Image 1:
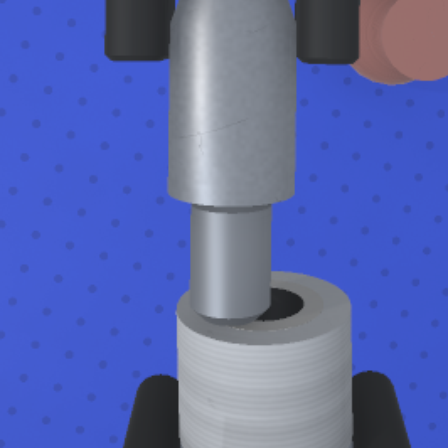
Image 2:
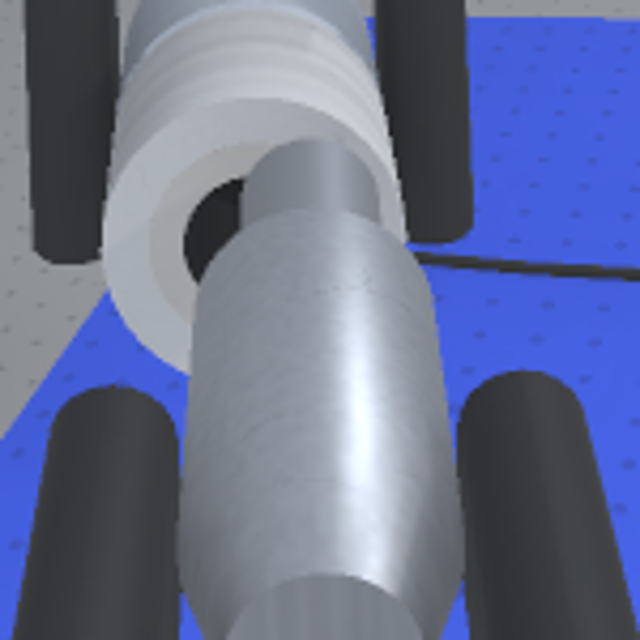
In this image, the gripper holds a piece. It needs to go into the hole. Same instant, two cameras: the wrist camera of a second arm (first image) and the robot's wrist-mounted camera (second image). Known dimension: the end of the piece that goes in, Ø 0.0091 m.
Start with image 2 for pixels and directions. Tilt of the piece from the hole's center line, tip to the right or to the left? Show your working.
Tip at (309, 191)
30 mm back along its center line: (320, 511)
If it were straight, that would be at (338, 484)
The difference has a component of 20.0 px to the left
At about 19.74 px/mm, that's 20.0 / 19.74 = 1.0 mm
Its back end leans asin(1.0 / 30) = 2° that way, so its tip points to the right
Final answer: Right
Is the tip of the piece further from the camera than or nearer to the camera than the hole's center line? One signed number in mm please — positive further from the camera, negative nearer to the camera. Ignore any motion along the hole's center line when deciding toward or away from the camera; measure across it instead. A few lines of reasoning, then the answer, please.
Image 2: tip at (309, 191), hole at (254, 243)
Image 1: tip at (229, 314), hole at (263, 303)
Let g be the gap along the axis, d the offset away from image 2's camera, and s the offset to the right in image 2
s ≈ 3.9 mm
In image 2 it looks -3.0 mm out along the axis: 0.48 g + 0.88 d - 0.03 s = -3.0
In image 1 it looks -1.1 mm out along the axis: 0.92 g + 0.4 d - 0.01 s = -1.1
Solving: g = 0.4 mm, d = -3.5 mm
Final answer: -3.5
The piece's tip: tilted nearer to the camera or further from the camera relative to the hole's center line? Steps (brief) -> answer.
If it were straight, the piece would be seen about 28° from end-on
It's seen about 30° from end-on
Its back end leans 30 - 28 = 2° further from the camera, so its tip points nearer to the camera
Final answer: Nearer
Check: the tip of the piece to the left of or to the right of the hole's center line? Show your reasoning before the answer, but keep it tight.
Tip at (309, 191), hole at (254, 243)
Gap along the axis ≈ 0.3 mm
Pushed straight in, it lands at (309, 189)
Its miss has a component of 58.7 px to the right
Scale that way ≈ 14.92 px/mm
Offset = 58.7 / 14.92 = 3.9 mm
Final answer: Right
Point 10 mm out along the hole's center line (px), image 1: (262, 220)
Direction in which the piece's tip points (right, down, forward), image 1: [-0.01, 1.00, 0.01]
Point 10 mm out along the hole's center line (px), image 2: (257, 328)
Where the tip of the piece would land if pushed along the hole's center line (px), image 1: (229, 317)
